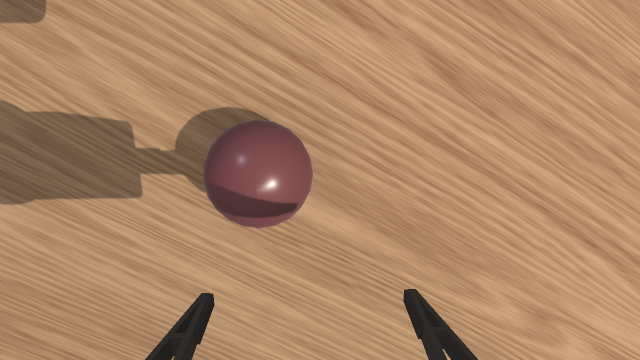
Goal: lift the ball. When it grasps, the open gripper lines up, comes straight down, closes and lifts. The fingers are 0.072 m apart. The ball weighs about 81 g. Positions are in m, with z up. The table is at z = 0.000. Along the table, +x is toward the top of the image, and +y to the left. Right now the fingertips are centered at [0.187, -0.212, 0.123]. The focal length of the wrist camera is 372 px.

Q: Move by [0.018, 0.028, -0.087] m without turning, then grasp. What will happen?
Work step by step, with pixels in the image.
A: Open fingertips: [197, 180] and [321, 178]
Their height above the table: 0.037 m
Way in: clear.
The fingers overlap it by 0.027 m from their tips.
Width at the pads: 0.062 m
Once gripped, the pads press on it about 10° from head-on.
Weight: about 81 g
Center of mass: [259, 174], 0.002 m horizontally from the middle of where it's gripped
The pads can hold that.
Answer: It's held firmly, and lifts cleanly.

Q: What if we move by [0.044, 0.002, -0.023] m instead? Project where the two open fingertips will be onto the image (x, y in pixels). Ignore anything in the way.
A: [211, 169] and [391, 167]

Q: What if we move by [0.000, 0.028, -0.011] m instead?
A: [151, 283] and [329, 280]

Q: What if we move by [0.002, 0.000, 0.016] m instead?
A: [202, 322] and [415, 317]

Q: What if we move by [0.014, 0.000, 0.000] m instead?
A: [210, 266] and [406, 262]

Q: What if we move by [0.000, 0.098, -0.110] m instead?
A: [101, 196] and [213, 195]
